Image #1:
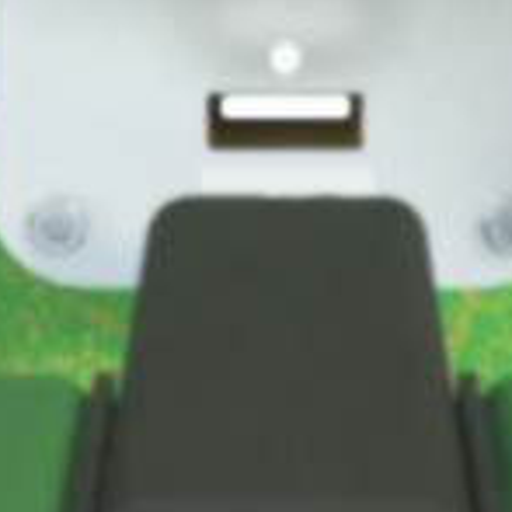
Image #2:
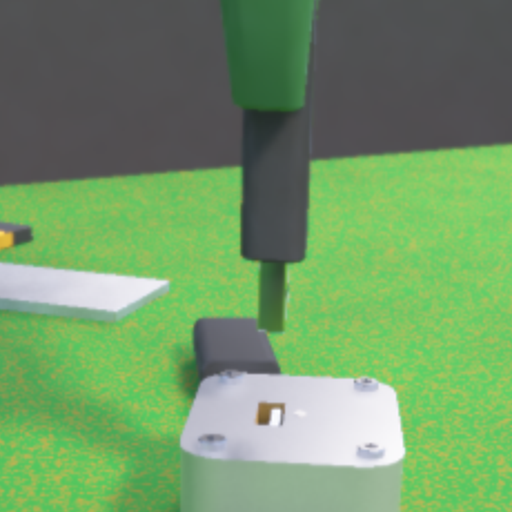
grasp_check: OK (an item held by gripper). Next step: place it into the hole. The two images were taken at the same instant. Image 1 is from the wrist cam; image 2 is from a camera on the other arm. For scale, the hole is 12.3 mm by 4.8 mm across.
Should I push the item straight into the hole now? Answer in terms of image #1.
Yes. It's lined up and straight, so slide it straight in.
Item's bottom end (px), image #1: [287, 198]
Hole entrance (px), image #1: [285, 121]
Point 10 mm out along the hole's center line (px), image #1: [285, 167]
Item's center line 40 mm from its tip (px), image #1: [285, 482]
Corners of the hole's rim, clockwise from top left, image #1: [205, 91], [364, 91], [364, 150], [206, 150]
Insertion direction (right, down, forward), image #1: [0.00, -0.23, 0.97]
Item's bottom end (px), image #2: [272, 323]
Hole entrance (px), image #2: [270, 413]
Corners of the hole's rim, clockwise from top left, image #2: [258, 401], [285, 403], [282, 425], [254, 424]
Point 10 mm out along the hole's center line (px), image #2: [272, 358]
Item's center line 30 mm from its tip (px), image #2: [278, 137]
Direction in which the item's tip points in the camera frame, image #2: [-0.06, 0.91, 0.41]
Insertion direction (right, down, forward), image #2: [-0.06, 0.91, 0.41]
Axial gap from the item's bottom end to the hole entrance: 16.0 mm
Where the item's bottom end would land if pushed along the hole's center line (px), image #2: [270, 413]
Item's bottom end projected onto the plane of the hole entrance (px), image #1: [287, 122]
